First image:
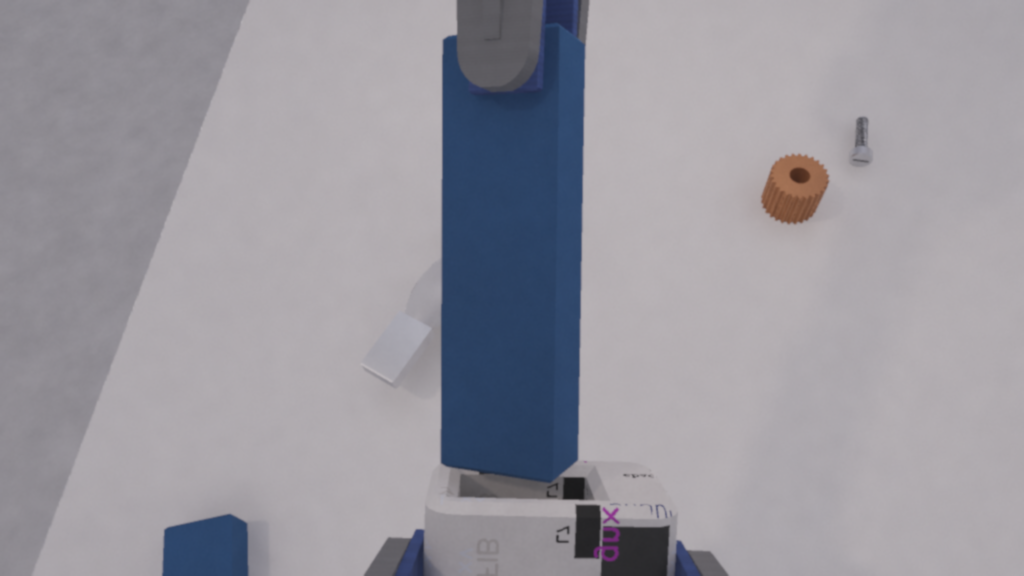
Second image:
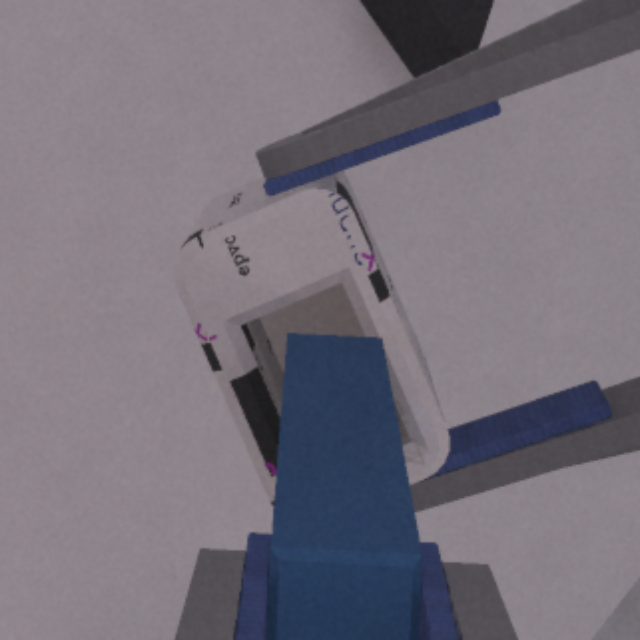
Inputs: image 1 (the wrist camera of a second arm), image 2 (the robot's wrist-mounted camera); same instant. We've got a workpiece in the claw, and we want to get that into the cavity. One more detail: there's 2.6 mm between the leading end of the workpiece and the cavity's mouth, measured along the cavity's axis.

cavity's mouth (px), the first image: (525, 479)
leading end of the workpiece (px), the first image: (510, 465)
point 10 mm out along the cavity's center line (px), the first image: (527, 430)
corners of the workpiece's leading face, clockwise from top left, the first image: (446, 466), (475, 450), (572, 465), (550, 483)
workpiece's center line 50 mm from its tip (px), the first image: (512, 212)
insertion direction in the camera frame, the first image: [-0.04, 1.00, 0.08]
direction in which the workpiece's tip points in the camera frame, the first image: [-0.01, 1.00, 0.07]
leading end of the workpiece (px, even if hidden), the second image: (331, 412)
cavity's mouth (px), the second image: (326, 387)
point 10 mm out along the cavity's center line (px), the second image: (326, 404)
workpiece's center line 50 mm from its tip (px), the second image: (335, 541)
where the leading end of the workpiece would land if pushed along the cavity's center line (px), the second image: (330, 407)
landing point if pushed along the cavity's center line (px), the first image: (509, 478)

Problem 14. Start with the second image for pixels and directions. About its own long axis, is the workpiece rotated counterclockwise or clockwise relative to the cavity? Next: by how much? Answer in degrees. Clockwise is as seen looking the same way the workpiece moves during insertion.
clockwise, 26 degrees

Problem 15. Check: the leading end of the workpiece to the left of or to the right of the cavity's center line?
right

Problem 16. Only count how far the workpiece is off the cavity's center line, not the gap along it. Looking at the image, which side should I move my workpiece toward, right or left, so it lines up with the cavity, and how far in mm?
Left, 0.7 mm

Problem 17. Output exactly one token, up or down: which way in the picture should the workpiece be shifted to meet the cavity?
up

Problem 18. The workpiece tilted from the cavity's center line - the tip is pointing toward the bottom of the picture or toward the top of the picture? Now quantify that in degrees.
up, 1 degree

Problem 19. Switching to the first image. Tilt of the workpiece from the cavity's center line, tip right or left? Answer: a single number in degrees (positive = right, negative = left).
1
